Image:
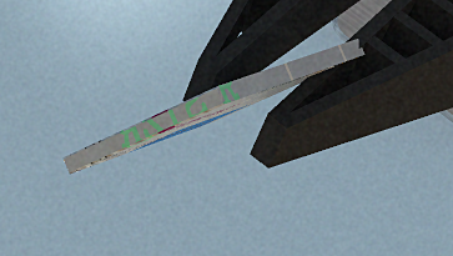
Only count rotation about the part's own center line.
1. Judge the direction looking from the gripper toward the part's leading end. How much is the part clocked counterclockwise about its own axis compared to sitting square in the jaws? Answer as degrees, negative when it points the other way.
31

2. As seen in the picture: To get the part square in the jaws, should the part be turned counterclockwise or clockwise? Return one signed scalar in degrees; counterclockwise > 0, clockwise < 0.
31

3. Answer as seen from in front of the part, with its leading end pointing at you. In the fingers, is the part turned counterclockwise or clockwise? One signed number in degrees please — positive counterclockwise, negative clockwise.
-31
